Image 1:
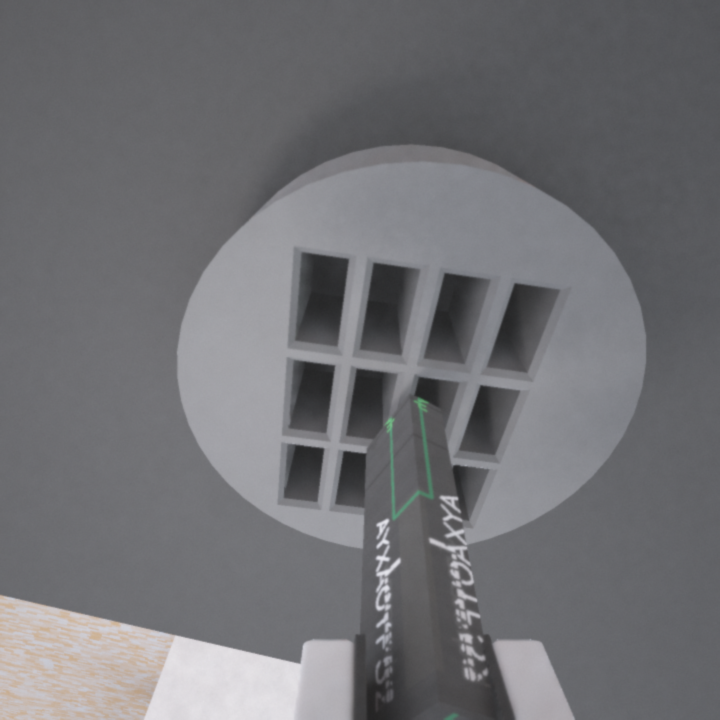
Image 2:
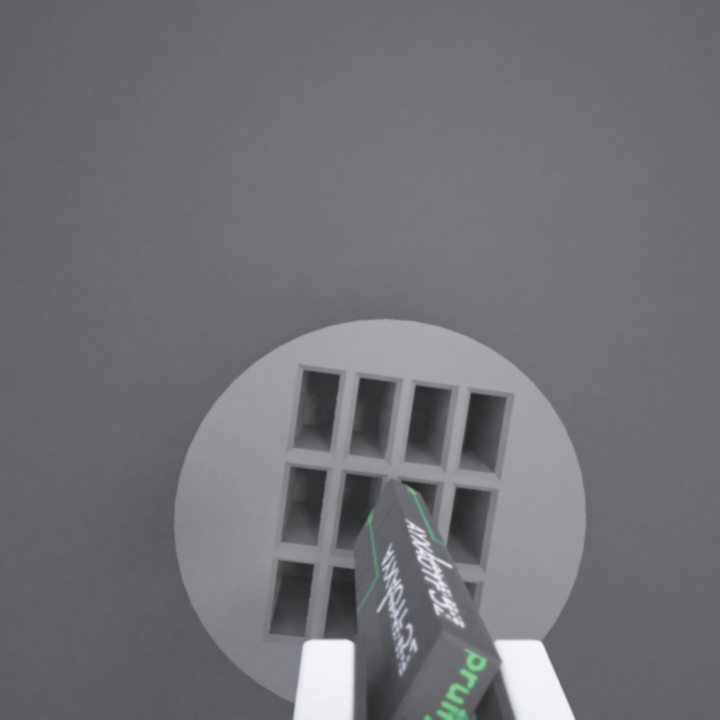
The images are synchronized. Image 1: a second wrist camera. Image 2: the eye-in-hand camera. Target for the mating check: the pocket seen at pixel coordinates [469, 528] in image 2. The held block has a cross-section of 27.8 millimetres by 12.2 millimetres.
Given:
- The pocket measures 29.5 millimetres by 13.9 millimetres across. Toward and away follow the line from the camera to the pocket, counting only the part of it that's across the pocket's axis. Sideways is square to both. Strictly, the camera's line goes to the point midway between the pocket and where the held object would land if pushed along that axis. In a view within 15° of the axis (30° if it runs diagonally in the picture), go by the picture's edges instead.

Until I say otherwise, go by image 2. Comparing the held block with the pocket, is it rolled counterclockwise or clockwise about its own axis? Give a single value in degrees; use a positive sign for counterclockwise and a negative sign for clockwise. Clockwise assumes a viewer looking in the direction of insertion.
-21
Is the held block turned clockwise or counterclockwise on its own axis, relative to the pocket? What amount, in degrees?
21° clockwise
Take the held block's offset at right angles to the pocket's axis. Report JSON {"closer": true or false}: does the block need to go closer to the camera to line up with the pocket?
{"closer": false}
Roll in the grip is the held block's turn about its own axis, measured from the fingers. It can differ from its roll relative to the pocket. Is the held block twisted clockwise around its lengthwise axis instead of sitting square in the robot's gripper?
yes
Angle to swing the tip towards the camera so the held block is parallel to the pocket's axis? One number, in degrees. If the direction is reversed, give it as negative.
+1
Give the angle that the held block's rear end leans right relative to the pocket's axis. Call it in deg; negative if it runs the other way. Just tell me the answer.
+1
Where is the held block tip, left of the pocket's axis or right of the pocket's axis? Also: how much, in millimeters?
27 mm left
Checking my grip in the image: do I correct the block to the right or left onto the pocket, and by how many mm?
Right, 27 mm
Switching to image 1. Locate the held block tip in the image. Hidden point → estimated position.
(402, 428)
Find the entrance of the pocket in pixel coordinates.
(310, 401)
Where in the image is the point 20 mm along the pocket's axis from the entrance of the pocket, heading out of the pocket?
(301, 440)
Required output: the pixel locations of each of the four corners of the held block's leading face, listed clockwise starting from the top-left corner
(409, 394), (437, 408), (395, 458), (369, 446)
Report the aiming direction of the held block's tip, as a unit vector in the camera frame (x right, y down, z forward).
[0.04, -0.53, 0.85]
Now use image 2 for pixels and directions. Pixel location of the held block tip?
(386, 517)
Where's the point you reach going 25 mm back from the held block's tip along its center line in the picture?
(394, 550)
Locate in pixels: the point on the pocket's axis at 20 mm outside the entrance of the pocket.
(485, 555)
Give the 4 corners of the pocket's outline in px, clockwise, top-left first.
(456, 488), (493, 493), (481, 568), (445, 564)
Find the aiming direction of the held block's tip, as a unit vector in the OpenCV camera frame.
[-0.04, -0.05, 1.00]
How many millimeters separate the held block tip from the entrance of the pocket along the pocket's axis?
5 mm
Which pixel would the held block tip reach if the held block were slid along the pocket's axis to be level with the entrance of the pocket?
(385, 512)
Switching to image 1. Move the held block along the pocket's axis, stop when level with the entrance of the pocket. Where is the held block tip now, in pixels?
(401, 419)
